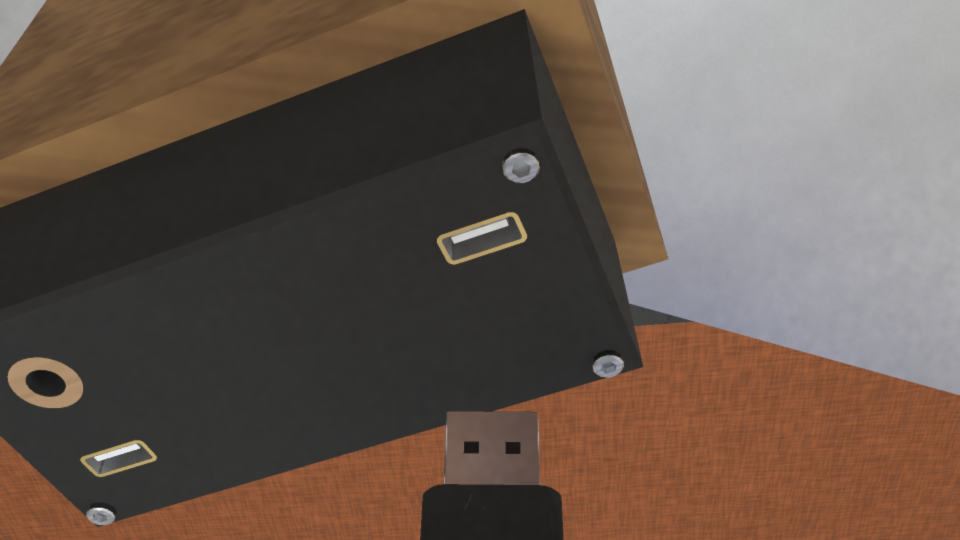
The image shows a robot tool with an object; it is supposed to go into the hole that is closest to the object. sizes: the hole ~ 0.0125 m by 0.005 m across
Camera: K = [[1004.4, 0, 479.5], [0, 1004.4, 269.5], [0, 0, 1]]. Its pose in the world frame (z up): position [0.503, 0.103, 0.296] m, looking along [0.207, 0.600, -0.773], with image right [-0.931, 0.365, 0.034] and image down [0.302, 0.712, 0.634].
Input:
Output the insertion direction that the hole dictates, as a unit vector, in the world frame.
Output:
[0.00, 0.00, -1.00]
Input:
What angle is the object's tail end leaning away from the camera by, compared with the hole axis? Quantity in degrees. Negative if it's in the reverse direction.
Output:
8.4
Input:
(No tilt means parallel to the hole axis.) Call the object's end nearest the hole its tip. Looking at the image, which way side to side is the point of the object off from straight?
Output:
Right
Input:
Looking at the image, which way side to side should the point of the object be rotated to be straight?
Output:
Left
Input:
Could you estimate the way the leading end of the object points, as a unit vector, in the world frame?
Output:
[-0.10, -0.12, -0.99]
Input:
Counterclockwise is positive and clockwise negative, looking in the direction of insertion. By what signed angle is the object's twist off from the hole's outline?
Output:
-21.5°
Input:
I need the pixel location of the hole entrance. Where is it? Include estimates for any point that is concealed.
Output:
[481, 238]
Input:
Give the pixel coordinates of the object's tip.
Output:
[492, 419]
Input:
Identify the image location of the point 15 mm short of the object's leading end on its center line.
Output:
[491, 523]
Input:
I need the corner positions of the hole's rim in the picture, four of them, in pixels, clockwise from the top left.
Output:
[440, 239], [512, 215], [523, 237], [452, 261]
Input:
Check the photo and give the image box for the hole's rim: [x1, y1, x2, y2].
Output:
[440, 215, 523, 261]
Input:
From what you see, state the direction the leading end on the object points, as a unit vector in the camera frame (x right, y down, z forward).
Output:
[0.01, -0.74, 0.67]
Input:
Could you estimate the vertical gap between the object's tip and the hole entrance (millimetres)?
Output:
39.4 mm
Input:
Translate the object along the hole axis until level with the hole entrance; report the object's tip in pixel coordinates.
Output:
[481, 238]
